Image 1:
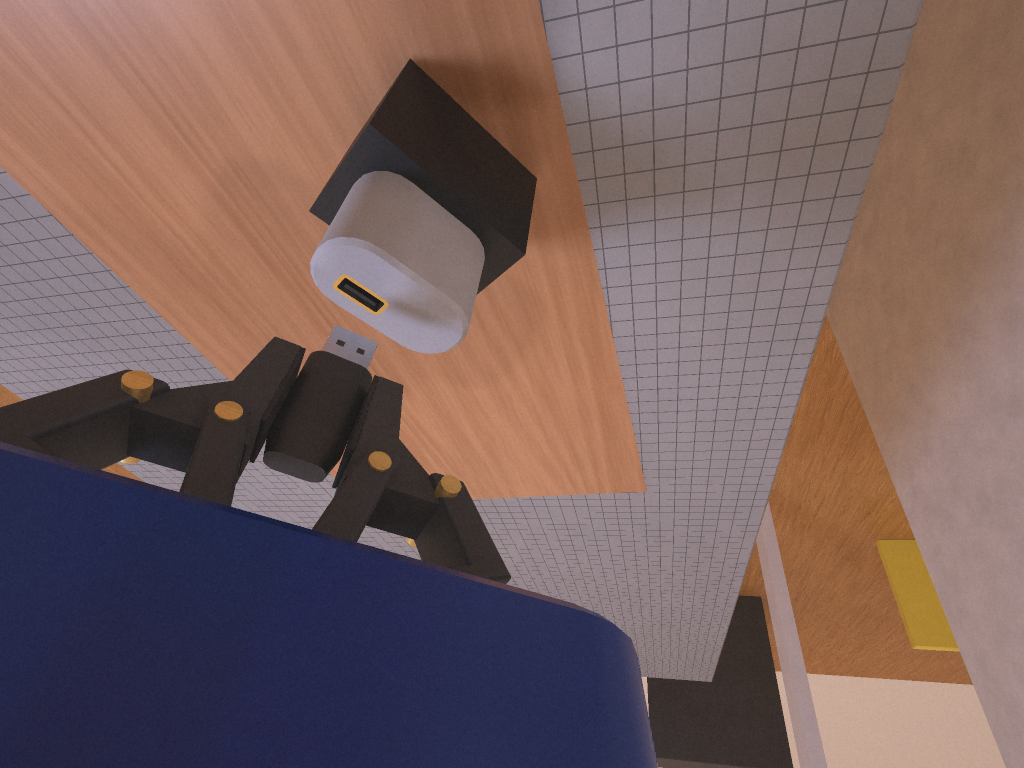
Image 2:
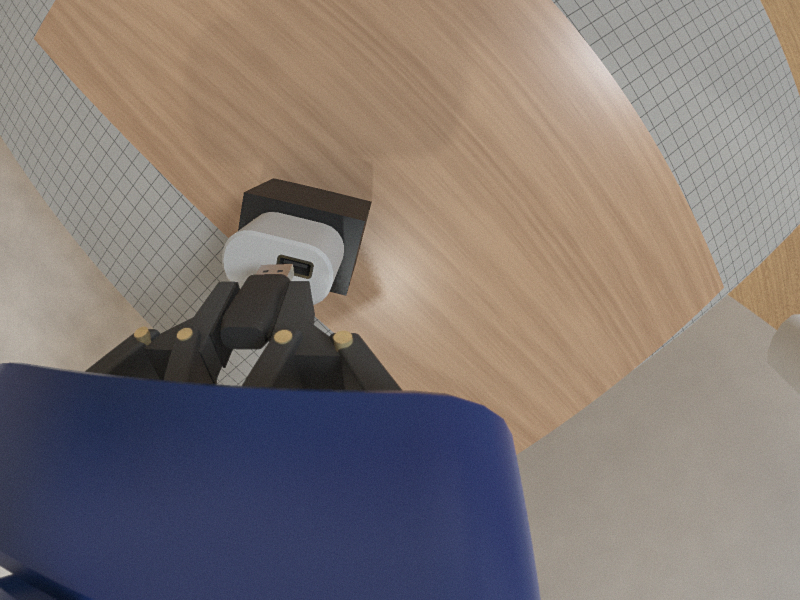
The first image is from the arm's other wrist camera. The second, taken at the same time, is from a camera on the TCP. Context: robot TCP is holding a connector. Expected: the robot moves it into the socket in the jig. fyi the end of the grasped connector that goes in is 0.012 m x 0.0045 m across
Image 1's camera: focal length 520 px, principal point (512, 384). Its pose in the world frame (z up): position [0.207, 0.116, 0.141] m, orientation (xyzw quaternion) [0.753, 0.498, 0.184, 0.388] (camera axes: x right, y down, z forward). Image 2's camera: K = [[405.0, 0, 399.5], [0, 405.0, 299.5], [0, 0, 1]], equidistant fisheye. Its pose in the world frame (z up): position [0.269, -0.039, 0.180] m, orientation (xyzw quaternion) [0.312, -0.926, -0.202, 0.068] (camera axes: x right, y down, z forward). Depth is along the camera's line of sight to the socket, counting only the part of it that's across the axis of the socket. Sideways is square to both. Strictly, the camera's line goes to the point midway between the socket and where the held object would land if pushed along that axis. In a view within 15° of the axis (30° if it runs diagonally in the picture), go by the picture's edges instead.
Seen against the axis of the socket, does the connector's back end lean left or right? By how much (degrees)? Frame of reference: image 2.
right, 2°
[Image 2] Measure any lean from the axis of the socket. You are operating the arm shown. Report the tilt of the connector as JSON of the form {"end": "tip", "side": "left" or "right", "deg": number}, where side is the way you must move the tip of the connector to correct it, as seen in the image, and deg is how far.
{"end": "tip", "side": "right", "deg": 2}
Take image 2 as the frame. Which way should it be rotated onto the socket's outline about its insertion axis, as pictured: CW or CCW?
CW
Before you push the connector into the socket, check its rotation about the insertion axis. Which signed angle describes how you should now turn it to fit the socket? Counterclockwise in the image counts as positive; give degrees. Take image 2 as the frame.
-16°
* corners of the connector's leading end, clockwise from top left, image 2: (260, 264), (293, 263), (294, 275), (262, 275)
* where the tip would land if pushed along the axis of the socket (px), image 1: (368, 307)
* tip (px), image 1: (355, 338)
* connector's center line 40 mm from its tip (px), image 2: (244, 334)
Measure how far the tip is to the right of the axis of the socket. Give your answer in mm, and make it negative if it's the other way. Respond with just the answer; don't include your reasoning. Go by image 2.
-2.9
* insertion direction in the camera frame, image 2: [0.00, -0.42, 0.91]
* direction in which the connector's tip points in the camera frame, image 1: [0.09, -0.70, 0.71]
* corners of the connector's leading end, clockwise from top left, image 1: (335, 323), (379, 342), (374, 353), (331, 335)
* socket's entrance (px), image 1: (361, 295)
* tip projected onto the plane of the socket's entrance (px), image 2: (286, 258)
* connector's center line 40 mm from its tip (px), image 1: (298, 459)
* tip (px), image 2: (277, 269)
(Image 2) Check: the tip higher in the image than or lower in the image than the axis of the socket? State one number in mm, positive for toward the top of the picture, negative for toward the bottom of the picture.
+3.4
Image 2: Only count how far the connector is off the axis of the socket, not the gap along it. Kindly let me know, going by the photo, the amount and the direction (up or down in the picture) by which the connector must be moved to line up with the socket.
Down, 3.4 mm
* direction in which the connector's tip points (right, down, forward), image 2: [-0.03, -0.50, 0.86]
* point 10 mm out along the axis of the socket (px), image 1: (349, 320)
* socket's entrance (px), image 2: (294, 266)
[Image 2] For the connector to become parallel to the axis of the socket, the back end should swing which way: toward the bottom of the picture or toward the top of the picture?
up
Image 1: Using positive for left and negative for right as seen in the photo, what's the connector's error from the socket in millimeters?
-3.0 mm
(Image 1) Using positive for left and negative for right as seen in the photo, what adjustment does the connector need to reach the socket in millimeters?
+3.0 mm
